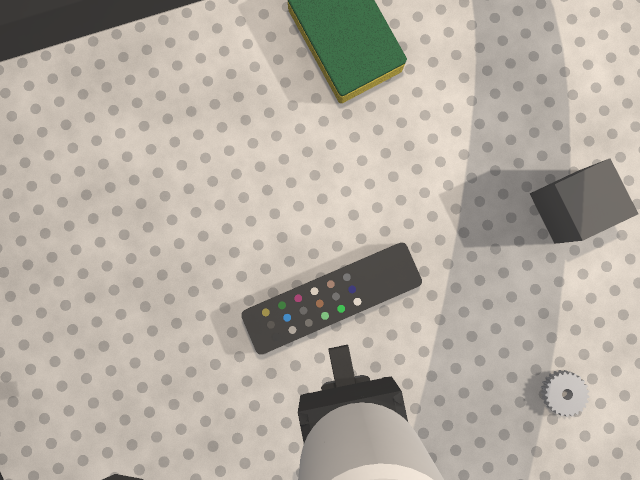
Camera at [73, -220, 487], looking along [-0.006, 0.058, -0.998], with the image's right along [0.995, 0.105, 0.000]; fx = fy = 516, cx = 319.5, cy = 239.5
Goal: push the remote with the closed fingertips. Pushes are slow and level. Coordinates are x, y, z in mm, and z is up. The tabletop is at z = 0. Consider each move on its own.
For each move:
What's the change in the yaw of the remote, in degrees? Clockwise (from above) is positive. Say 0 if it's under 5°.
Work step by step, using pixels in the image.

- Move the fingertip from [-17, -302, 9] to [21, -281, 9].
Center of mass: [331, 297]
Path: [212, 349] to [255, 330]
The line of the push goes through the center of mass.
That leaves almost no lever to turn it.
Answer: 0

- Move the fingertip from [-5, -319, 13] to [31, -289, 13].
Center of mass: [331, 297]
Path: [222, 369] to [265, 341]
The line of the push goes through the center of mass.
That leaves almost no lever to turn it.
Answer: 0

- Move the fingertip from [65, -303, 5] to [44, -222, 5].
Center of mass: [331, 297]
Path: [301, 358] to [287, 269]
Looking along the push, its line passes 36 mm left of the center of mass.
Pushing on the left turns it clockwise.
Answer: 44

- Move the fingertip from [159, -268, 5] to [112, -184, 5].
Center of mass: [331, 297]
Path: [406, 331] to [365, 236]
Looking along the push, its line passes 51 mm right of the center of mass.
Pushing on the right turns it counterclockwise.
Answer: -41

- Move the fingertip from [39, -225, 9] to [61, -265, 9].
Center of mass: [331, 297]
Path: [282, 271] to [301, 317]
Looking along the push, its line passes 33 mm right of the center of mass.
Pushing on the right turns it counterclockwise.
Answer: -23

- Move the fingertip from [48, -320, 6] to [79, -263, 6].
Center of mass: [331, 297]
Path: [281, 375] to [321, 316]
Looking along the push, its line passes 2 mm right of the center of mass.
The fingertip meets that side 57° from head-on, so it slides along it, and the force ends up left of the center of mass.
That turns it clockwise.
Answer: 12
